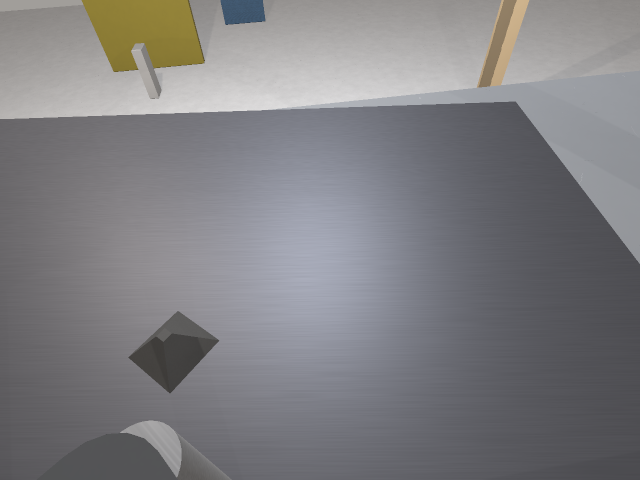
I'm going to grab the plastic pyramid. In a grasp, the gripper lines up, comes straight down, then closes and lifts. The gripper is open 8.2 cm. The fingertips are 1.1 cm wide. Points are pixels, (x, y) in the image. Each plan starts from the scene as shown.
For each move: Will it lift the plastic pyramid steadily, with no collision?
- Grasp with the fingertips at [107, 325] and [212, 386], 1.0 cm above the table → No.
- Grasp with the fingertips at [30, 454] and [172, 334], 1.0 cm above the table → No.
